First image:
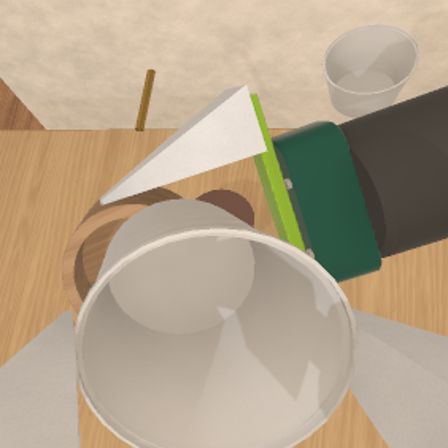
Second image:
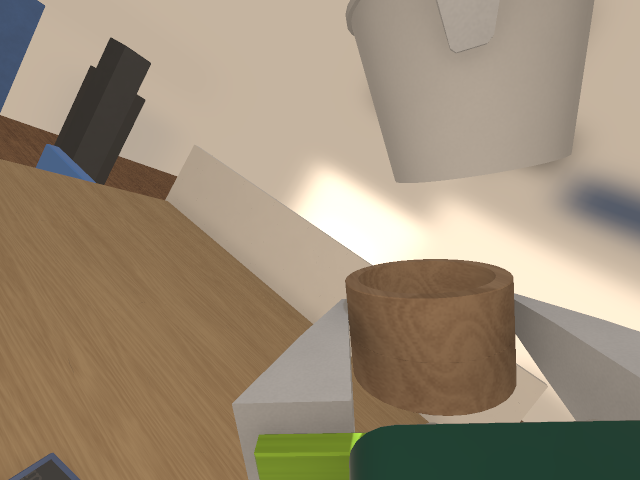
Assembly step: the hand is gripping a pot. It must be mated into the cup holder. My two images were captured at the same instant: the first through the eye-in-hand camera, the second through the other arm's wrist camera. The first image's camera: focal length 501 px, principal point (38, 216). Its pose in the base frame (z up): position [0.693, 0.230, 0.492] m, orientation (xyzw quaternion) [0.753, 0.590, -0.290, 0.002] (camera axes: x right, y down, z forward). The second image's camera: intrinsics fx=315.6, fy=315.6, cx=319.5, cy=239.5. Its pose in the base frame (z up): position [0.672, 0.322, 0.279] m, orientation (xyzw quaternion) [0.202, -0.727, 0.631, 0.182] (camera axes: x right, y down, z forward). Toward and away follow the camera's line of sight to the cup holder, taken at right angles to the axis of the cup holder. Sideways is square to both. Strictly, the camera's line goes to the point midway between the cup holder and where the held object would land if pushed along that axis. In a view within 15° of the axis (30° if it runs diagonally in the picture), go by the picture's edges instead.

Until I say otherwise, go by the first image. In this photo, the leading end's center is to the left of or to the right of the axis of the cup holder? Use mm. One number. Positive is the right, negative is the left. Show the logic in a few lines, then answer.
Leading end at (179, 269), cup holder at (134, 277)
Gap along the axis ≈ 43.1 mm
Pushed straight in, it lands at (179, 234)
Its miss has a component of 38.5 px to the right
Scale that way ≈ 2.28 px/mm
Offset = 38.5 / 2.28 = 16.9 mm
=> 16.9

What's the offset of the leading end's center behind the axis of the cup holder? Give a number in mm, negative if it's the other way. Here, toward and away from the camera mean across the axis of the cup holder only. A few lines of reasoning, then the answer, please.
The first image: leading end at (179, 269), cup holder at (134, 277)
The second image: leading end at (473, 167), cup holder at (422, 274)
Let g be the gap along the axis, d the offset away from the first image's camera, and s the offset to the right in the first image
s ≈ 16.9 mm
In the first image it looks -6.5 mm out along the axis: 0.39 g + 0.92 d - 0.08 s = -6.5
In the second image it looks 36.5 mm out along the axis: 0.97 g + 0.06 d - 0.23 s = 36.5
Solving: g = 43.1 mm, d = -23.9 mm
=> -23.9

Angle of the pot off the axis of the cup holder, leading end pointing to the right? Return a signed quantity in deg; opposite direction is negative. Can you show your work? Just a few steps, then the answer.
Leading end at (179, 269)
50 mm back along its center line: (205, 345)
If it were straight, that would be at (177, 337)
The difference has a component of 29.4 px to the right
At about 3.93 px/mm, that's 29.4 / 3.93 = 7.5 mm
Its back end leans asin(7.5 / 50) = 9° that way, so its leading end points to the left
=> -9
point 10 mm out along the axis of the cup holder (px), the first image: (132, 285)
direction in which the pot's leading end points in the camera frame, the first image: [0.12, -0.31, 0.94]
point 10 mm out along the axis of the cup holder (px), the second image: (421, 252)
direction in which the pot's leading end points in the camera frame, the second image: [0.19, 0.95, 0.23]
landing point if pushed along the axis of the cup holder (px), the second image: (478, 287)
